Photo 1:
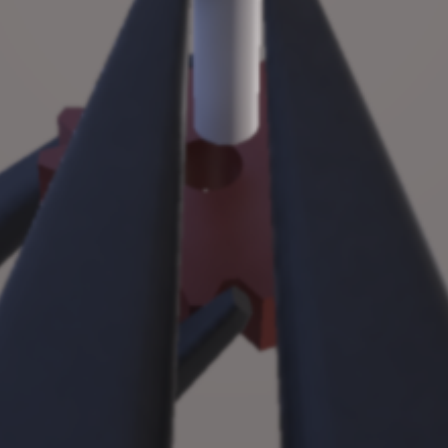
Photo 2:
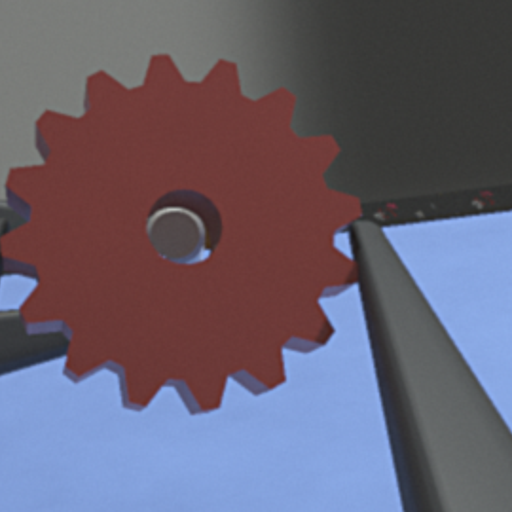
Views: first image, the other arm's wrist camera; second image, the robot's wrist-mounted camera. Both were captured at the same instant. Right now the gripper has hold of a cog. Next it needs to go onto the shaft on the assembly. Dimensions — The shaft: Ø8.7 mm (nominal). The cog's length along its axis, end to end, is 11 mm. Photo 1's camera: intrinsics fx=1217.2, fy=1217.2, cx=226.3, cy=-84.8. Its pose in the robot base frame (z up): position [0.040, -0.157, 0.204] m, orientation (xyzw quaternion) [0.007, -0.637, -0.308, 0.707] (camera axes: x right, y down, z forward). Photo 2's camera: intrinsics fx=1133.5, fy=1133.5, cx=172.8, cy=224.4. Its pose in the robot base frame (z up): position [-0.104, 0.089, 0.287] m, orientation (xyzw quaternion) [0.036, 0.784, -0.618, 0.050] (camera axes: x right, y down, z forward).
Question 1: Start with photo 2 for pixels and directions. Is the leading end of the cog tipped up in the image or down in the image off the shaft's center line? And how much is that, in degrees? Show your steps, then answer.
Leading end at x=174, y=243
10 mm back along its center line: x=183, y=227
If it were straight, that would be at x=174, y=227
The difference has a component of 0.2 px down in the image
At about 7.53 px/mm, that's 0.2 / 7.53 = 0.0 mm
Its rear end leans asin(0.0 / 10) = 0° that way
Answer: 0°

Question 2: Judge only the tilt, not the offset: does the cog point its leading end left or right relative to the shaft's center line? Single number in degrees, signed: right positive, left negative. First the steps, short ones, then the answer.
Leading end at x=174, y=243
10 mm back along its center line: x=183, y=227
If it were straight, that would be at x=174, y=227
The difference has a component of 9.2 px right
At about 7.72 px/mm, that's 9.2 / 7.72 = 1.2 mm
Its rear end leans asin(1.2 / 10) = 7° that way, so its leading end points left
Answer: -7

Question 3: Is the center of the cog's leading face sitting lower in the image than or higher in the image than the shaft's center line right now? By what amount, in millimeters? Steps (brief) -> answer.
Leading end at x=174, y=243, shaft at x=175, y=234
Gap along the axis ≈ 6.0 mm
Pushed straight on, it lands at x=174, y=251
Its miss has a component of 17.2 px down in the image
Scale that way ≈ 6.82 px/mm
Offset = 17.2 / 6.82 = 2.5 mm
Answer: Lower, 2.5 mm
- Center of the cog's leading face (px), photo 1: x=207, y=163
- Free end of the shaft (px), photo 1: x=225, y=128
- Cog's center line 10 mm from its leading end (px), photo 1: x=206, y=212
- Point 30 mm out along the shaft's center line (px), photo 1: x=224, y=288
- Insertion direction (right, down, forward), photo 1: [0.01, -0.88, -0.48]
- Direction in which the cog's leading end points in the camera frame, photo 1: [0.02, -0.82, -0.58]
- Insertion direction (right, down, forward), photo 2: [0.00, 0.22, 0.98]
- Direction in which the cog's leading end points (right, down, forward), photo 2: [-0.12, 0.22, 0.97]
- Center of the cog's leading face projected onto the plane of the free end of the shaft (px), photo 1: x=207, y=129
